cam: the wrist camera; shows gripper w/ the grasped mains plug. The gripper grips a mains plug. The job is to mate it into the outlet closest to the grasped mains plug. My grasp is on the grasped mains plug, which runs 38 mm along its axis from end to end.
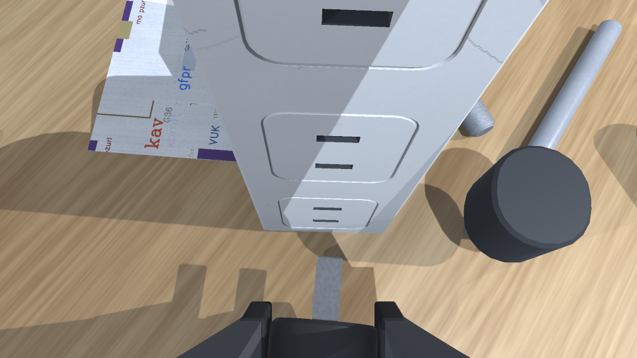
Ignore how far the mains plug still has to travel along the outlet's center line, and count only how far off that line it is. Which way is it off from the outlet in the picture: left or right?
Right

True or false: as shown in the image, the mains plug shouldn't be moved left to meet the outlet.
False

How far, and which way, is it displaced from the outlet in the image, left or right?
1 mm right

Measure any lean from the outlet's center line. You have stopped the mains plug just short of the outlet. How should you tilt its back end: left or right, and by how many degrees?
Right, 3.6°

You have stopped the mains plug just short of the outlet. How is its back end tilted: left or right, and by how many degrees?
Left, 3.6°
